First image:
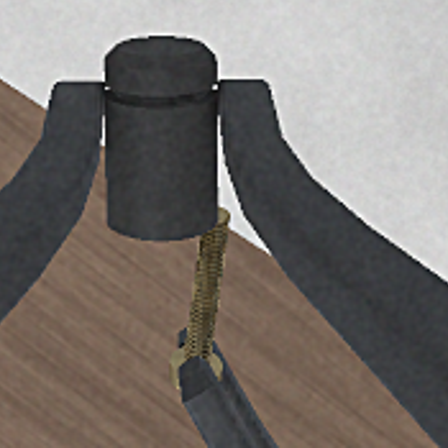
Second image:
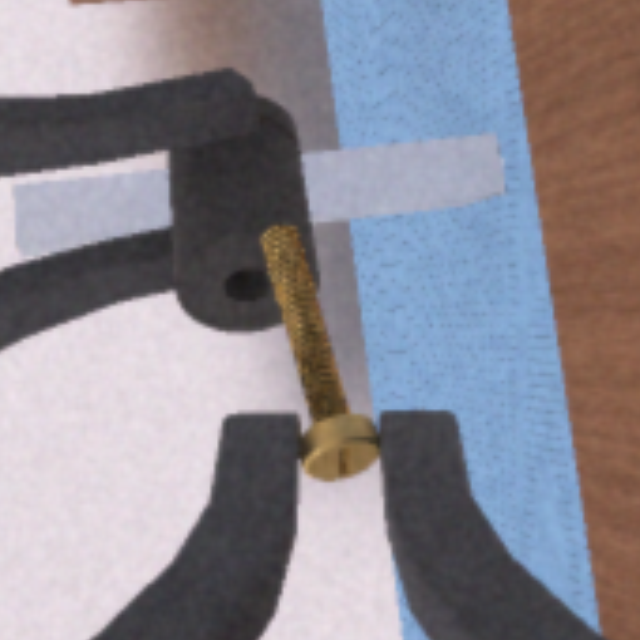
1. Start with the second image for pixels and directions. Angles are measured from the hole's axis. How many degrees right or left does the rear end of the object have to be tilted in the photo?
7° left.
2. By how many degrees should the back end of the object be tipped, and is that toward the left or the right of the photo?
7°, toward the left.
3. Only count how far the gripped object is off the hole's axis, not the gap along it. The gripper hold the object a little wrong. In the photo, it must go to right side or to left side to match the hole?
Left side
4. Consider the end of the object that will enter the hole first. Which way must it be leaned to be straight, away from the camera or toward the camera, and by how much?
Away from the camera, 8°
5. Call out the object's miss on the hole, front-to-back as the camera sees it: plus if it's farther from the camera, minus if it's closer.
-7.6 mm
